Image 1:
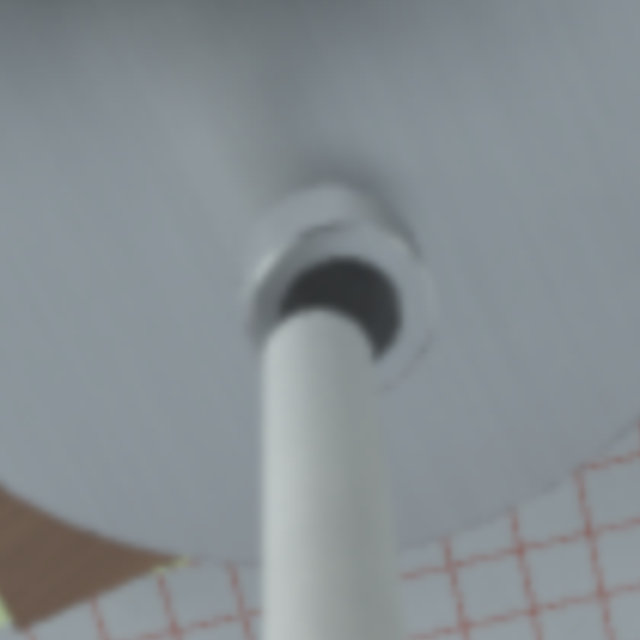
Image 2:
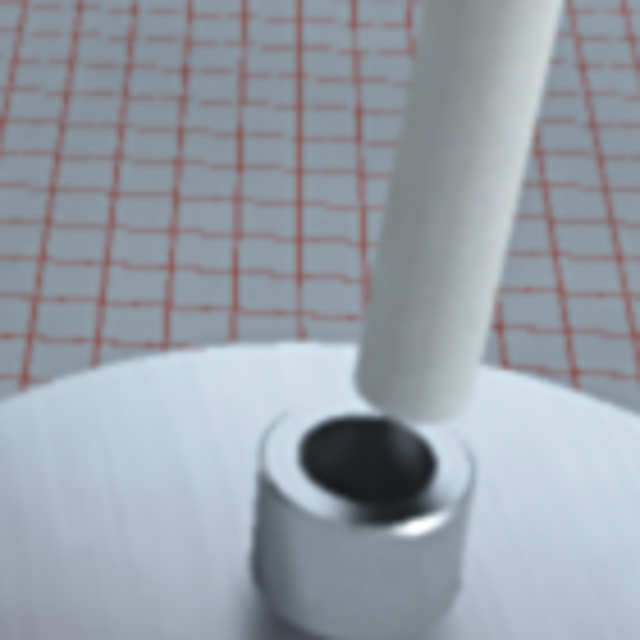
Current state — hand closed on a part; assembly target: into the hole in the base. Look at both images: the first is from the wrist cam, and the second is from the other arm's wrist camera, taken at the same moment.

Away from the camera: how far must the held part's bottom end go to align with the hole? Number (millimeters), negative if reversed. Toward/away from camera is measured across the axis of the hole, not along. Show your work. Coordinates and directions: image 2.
Image 2: leading end at (412, 385), hole at (367, 458)
Image 1: leading end at (318, 362), hole at (341, 315)
Let g be the gap along the axis, d the offset away from image 2's camera, and s the offset to the right in image 2
s ≈ 2.4 mm
In image 2 it looks 5.2 mm out along the axis: 0.77 g + 0.63 d - 0.01 s = 5.2
In image 1 it looks 2.9 mm out along the axis: 0.36 g + 0.92 d - 0.13 s = 2.9
Solving: g = 5.8 mm, d = 1.2 mm
Answer: -1.2
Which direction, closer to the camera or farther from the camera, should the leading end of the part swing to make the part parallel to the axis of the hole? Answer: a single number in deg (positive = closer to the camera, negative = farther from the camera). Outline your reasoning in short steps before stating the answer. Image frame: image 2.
If it were straight, the part would be seen about 52° from end-on
It's seen about 52° from end-on
Its back end leans 52 - 52 = 0°
Answer: 0
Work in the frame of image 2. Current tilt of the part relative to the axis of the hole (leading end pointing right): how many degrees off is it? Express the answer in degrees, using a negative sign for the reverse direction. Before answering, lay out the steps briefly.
Leading end at (412, 385)
20 mm back along its center line: (463, 139)
If it were straight, that would be at (443, 134)
The difference has a component of 20.3 px right
At about 16.07 px/mm, that's 20.3 / 16.07 = 1.3 mm
Its back end leans asin(1.3 / 20) = 4° that way, so its leading end points left
Answer: -4
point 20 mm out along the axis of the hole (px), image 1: (368, 413)
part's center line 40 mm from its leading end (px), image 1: (333, 603)
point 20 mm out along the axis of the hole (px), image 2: (394, 216)
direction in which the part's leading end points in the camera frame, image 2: [-0.09, 0.83, 0.56]
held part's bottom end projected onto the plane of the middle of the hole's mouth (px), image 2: (404, 450)
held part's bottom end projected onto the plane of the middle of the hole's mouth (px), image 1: (312, 335)
